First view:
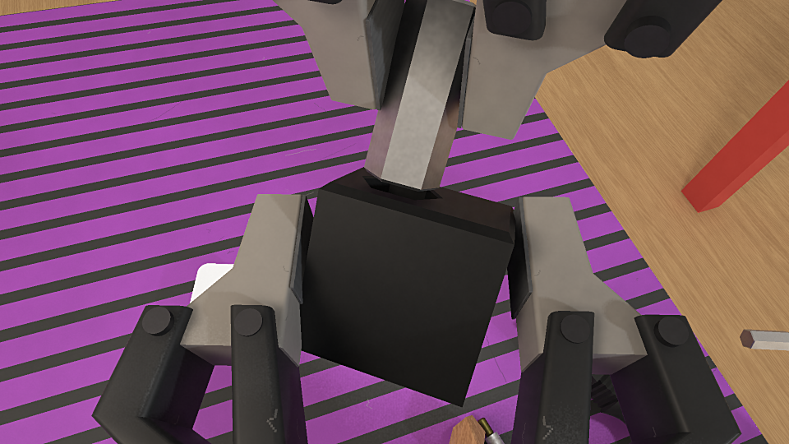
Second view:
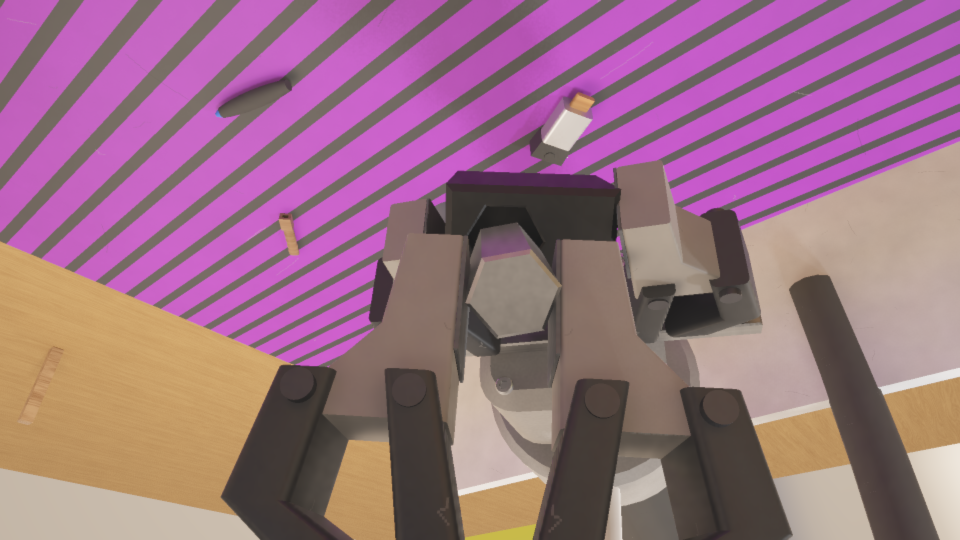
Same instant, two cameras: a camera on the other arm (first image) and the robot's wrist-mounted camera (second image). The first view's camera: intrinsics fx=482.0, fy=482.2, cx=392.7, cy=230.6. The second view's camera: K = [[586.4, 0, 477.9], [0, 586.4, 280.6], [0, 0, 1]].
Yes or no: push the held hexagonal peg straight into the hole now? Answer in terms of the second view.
No. Swing the held hexagonal peg's rear end 2 degrees left and 2 degrees down in the image, pivoting on its tip. Roll it 12 degrees clockwise, as seen from its rear end. Move the held hexagonal peg 2.8 mm up in the image. Then slide it straight in.
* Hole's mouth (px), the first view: (401, 187)
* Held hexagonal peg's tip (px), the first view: (400, 180)
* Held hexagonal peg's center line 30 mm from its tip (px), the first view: (447, 9)
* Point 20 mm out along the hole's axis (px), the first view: (426, 80)
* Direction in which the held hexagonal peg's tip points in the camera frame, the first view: [-0.26, 0.92, 0.29]
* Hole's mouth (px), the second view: (504, 240)
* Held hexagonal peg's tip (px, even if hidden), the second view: (504, 256)
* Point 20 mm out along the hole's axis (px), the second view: (505, 263)
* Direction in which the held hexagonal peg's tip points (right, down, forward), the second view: [0.00, -0.23, 0.97]
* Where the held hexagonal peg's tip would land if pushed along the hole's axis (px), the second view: (504, 254)
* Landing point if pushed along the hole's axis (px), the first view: (398, 189)
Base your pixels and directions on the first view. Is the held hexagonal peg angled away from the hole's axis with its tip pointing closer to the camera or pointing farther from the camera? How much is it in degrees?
Closer, 2 degrees
